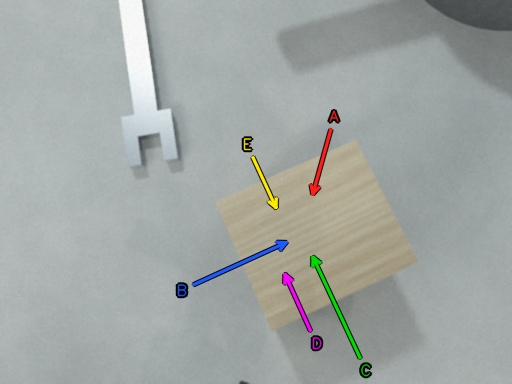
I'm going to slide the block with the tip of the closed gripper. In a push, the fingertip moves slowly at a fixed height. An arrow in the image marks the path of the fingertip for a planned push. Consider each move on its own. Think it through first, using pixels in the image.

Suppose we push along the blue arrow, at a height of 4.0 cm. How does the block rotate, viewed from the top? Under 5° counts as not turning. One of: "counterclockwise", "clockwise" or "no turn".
Center of mass: [307, 234]
Path: [194, 284] to [286, 242]
Looking along the push, its line passes 0.1 cm left of the center of mass.
That leaves almost no lever to turn it.
Answer: no turn

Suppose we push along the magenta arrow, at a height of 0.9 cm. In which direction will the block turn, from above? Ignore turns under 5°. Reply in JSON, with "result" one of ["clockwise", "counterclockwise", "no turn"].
Center of mass: [307, 234]
Path: [310, 330] to [285, 274]
Looking along the push, its line passes 1.9 cm left of the center of mass.
Pushing on the left turns it clockwise.
Answer: {"result": "clockwise"}

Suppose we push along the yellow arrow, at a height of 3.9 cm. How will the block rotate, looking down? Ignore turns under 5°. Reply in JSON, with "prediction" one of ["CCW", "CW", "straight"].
Center of mass: [307, 234]
Path: [252, 157] to [276, 207]
Looking along the push, its line passes 1.0 cm right of the center of mass.
Pushing on the right turns it counterclockwise.
Answer: {"prediction": "CCW"}
